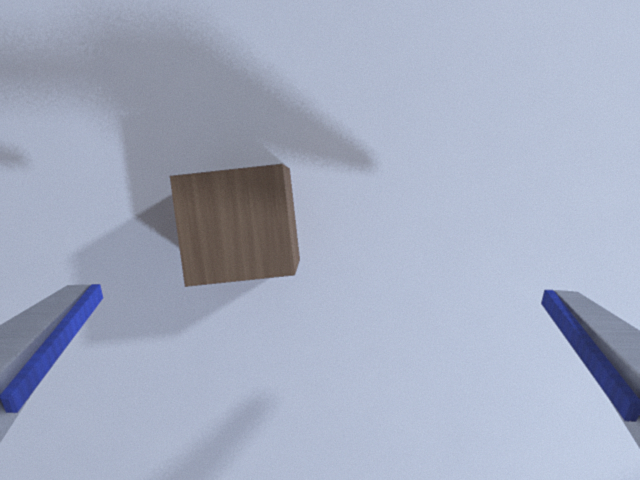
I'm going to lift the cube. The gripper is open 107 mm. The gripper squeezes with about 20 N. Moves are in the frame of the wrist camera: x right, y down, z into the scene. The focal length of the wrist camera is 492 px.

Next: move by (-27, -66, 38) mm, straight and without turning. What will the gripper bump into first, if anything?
Nothing

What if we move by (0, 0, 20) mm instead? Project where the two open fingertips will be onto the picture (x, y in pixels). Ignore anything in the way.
(134, 283) and (509, 287)

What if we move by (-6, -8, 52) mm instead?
(152, 253) and (457, 257)

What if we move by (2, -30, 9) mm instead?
(124, 171) and (534, 176)
